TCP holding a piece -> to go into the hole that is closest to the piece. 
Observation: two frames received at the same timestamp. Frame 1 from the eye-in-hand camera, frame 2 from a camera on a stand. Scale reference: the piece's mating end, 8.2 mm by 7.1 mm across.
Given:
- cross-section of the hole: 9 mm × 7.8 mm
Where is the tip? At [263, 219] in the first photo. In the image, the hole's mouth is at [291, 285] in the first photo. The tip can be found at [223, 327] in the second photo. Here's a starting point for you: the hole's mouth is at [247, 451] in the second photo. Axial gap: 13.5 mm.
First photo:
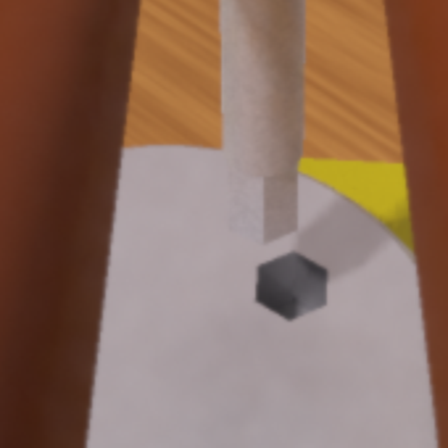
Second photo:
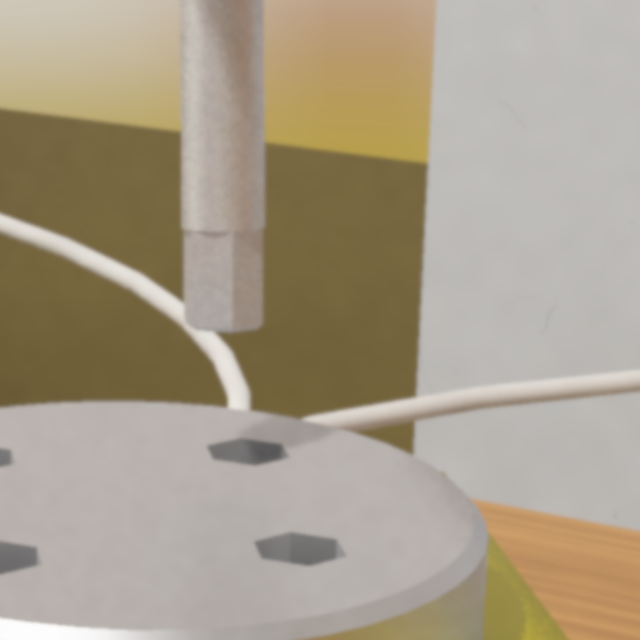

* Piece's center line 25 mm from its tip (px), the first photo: [263, 32]
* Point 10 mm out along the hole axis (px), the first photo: [292, 230]
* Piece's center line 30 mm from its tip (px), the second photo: [222, 23]
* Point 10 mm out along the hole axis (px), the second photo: [250, 356]
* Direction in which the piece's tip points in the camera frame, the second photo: [0.01, 0.99, 0.15]
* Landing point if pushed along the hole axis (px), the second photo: [219, 456]
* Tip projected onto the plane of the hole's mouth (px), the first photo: [262, 294]
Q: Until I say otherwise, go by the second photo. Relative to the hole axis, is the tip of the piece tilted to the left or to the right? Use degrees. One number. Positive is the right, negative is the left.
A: 2
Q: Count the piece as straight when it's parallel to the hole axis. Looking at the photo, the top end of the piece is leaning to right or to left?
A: left
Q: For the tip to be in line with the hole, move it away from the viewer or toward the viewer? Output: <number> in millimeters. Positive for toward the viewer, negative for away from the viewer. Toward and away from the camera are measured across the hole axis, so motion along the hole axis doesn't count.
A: -1.9
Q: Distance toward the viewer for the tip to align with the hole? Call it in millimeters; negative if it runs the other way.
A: -1.9
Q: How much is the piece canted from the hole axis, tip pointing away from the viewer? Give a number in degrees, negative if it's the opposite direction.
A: -8
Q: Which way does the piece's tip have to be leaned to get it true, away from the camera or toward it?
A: Away
